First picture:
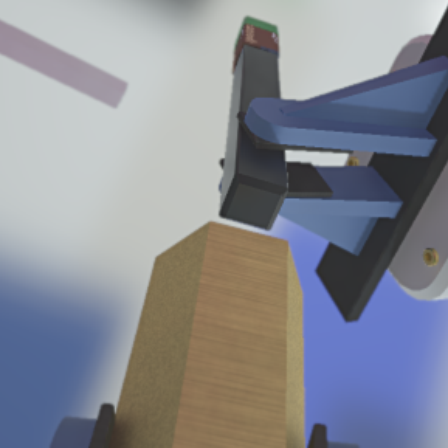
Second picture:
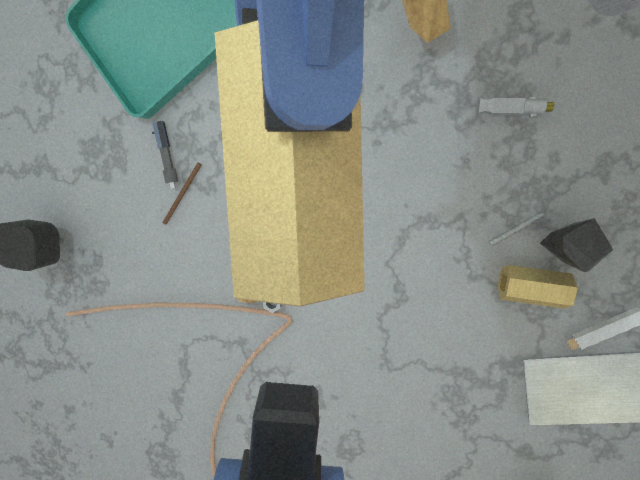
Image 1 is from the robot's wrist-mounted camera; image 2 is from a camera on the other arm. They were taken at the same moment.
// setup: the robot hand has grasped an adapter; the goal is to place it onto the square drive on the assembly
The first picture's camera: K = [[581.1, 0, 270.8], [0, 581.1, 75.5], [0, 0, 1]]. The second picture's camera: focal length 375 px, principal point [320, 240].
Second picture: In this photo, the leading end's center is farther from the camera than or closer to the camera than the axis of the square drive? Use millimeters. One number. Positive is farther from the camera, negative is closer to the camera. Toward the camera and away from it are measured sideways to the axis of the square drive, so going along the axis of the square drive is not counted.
4.2
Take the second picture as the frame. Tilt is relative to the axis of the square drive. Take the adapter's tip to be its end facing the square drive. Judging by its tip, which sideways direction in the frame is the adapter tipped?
Right
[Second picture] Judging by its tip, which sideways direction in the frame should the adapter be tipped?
Left
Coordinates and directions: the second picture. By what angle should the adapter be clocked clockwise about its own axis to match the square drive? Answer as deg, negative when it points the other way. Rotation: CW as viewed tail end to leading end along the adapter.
2
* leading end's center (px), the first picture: [230, 273]
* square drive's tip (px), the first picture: [253, 206]
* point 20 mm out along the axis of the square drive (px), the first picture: [251, 271]
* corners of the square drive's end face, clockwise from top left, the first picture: [238, 181], [283, 194], [267, 231], [222, 218]
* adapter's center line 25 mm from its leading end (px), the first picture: [214, 410]
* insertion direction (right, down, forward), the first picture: [-0.02, -0.40, 0.91]
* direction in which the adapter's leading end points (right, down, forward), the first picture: [0.03, -0.52, 0.85]
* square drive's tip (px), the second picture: [288, 396]
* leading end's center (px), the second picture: [299, 285]
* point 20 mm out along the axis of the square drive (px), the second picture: [297, 301]
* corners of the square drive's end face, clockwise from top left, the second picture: [265, 380], [314, 384], [314, 414], [259, 409]
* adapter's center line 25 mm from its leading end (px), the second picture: [293, 162]
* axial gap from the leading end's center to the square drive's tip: 22.2 mm
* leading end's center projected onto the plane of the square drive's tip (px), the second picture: [289, 385]
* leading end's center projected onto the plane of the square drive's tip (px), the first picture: [235, 201]
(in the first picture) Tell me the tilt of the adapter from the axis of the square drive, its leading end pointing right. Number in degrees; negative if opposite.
2
